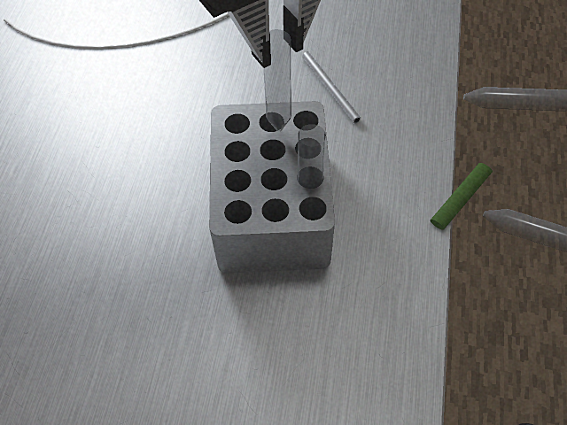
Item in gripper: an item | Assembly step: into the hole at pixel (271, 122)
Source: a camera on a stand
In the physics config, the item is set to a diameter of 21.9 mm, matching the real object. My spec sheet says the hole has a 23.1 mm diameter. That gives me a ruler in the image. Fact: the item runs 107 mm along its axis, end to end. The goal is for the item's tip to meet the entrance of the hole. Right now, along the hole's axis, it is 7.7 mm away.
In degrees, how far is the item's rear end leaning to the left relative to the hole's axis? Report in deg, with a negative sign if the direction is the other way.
0
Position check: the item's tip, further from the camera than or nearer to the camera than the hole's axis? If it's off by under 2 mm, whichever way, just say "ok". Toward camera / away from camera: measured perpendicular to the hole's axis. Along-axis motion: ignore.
Nearer
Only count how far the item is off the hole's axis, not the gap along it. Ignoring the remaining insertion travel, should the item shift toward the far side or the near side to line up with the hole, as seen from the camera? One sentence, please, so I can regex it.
It should shift toward the far side.
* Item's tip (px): (279,129)
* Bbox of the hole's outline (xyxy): [258, 112, 284, 132]
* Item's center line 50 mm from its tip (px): (278,91)
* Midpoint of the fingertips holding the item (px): (277,51)
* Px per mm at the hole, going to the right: 1.1
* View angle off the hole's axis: 39°
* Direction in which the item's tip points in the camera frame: [0.01, 0.52, 0.86]
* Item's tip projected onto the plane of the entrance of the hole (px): (279,134)
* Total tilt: 0°
